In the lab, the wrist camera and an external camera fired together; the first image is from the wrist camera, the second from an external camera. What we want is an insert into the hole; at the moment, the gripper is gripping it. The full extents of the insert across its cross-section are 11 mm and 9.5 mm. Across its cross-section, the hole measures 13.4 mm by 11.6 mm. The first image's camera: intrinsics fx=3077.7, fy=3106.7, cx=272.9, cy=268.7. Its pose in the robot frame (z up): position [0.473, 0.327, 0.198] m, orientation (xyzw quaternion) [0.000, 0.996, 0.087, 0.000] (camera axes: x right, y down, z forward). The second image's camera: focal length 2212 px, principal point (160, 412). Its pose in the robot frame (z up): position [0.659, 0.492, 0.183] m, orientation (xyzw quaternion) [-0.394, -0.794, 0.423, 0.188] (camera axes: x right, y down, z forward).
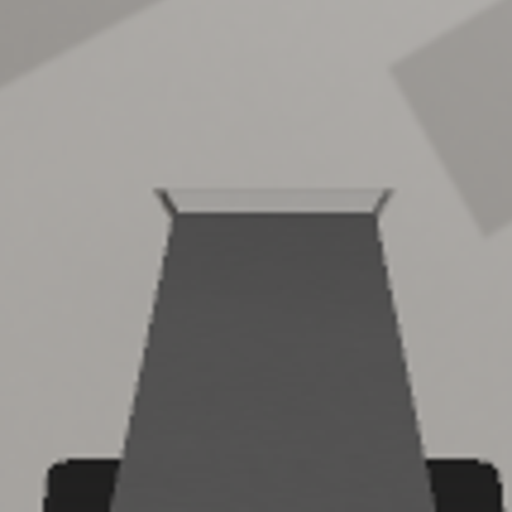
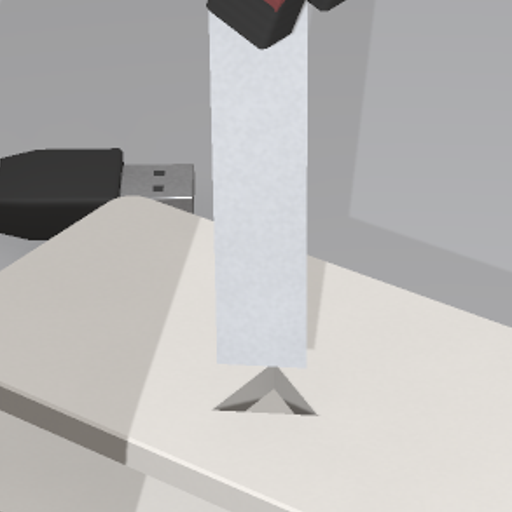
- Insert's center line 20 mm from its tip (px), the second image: (263, 211)
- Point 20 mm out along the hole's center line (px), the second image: (266, 258)
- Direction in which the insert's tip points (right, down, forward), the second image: [0.03, 0.82, 0.57]
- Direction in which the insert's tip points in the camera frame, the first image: [0.00, -0.17, 0.98]
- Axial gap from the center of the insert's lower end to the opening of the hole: 0.0063 m
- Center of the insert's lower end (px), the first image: (274, 270)
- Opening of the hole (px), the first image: (275, 258)
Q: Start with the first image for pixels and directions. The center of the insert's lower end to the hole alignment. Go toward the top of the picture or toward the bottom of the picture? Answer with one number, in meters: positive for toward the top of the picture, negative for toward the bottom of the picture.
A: -0.0005
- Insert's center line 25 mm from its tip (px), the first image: (274, 364)
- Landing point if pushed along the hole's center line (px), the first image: (274, 250)
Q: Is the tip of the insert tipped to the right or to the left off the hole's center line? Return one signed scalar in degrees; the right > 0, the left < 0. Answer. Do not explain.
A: 0
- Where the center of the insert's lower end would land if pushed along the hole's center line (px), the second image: (264, 393)
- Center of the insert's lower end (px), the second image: (264, 351)
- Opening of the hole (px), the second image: (267, 394)
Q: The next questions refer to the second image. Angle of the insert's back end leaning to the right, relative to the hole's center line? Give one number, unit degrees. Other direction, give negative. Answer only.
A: 0
